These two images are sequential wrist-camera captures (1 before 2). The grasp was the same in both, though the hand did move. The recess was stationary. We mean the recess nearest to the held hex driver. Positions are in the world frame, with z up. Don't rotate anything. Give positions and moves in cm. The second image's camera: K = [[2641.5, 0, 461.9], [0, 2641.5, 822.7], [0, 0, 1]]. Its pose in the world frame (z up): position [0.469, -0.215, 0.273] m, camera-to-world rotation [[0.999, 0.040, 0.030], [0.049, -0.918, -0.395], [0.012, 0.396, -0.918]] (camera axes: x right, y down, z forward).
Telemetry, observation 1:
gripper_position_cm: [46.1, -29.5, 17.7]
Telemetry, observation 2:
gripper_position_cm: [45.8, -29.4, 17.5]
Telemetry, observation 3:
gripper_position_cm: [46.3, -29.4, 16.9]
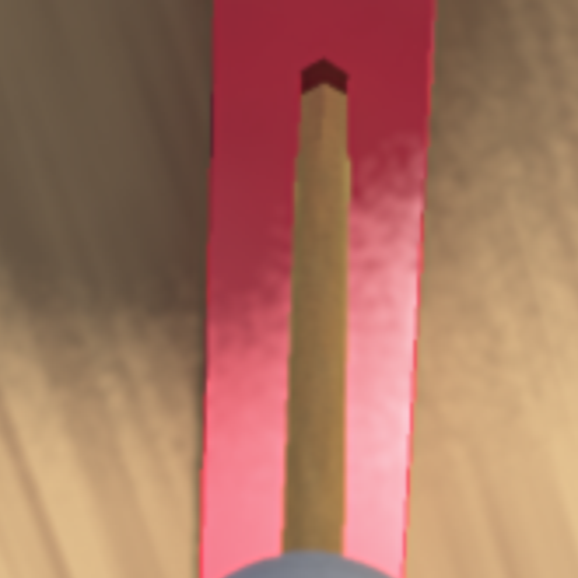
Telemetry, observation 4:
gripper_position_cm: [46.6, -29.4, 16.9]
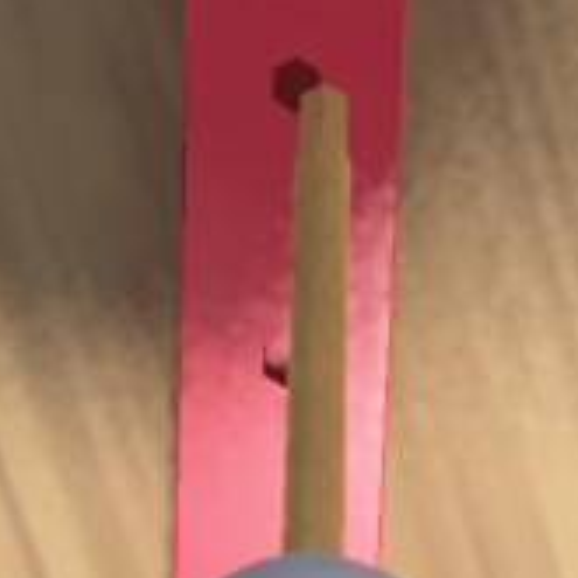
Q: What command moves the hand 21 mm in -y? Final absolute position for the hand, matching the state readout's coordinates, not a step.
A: [46.6, -31.5, 16.9]
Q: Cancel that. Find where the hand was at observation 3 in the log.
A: [46.3, -29.4, 16.9]
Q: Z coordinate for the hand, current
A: 16.9
